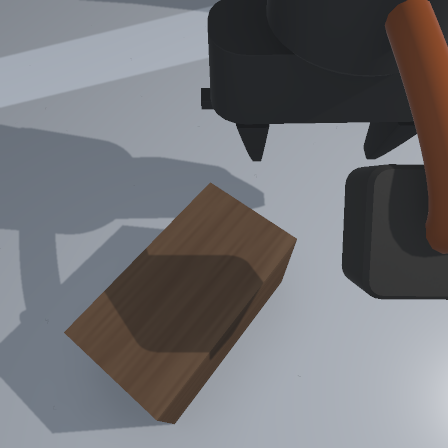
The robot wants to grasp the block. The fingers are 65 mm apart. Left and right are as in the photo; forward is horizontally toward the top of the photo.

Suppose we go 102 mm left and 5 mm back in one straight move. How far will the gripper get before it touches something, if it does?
All the way
